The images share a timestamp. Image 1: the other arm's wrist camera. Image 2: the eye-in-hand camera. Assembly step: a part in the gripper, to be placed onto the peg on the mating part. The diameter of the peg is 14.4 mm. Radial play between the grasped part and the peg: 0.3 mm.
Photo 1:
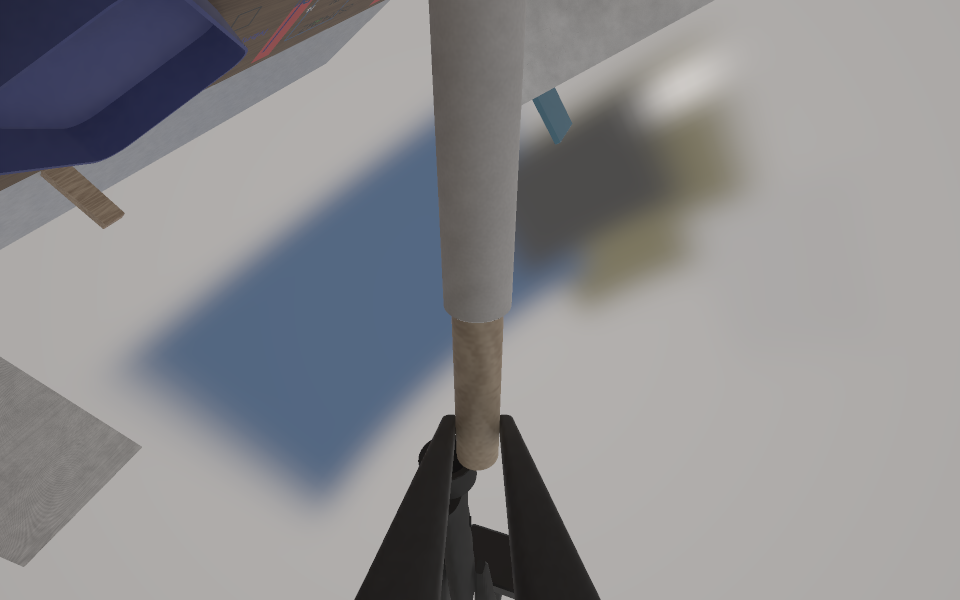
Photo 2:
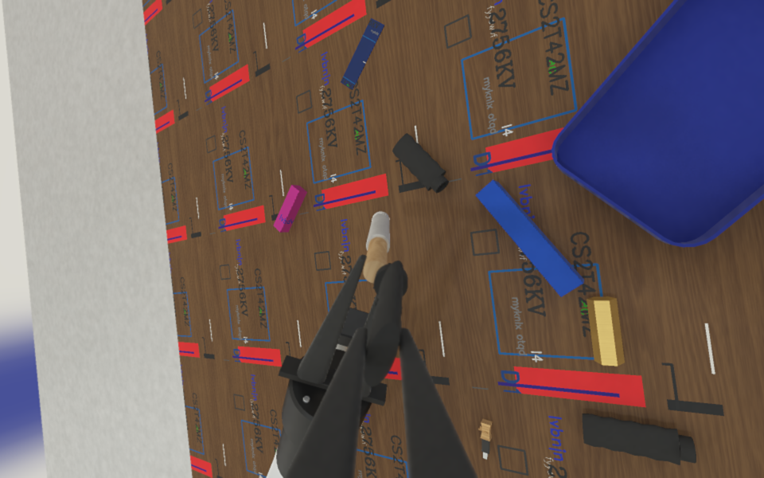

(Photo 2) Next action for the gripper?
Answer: Swing the part's back end 3.2 degrees right, pivoting on its leading end. Shift the part 10.0 mm left and 3.7 mm towards the camera. Then push it straight on.
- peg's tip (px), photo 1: (477, 452)
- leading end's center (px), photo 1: (446, 456)
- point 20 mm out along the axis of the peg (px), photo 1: (477, 488)
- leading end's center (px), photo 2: (391, 279)
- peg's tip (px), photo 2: (375, 272)
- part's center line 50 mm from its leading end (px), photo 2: (386, 317)
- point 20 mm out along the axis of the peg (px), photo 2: (373, 284)
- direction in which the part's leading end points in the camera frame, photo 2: [0.08, -0.25, 0.96]
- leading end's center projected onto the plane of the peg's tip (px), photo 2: (391, 278)
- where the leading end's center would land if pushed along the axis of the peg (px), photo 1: (446, 454)
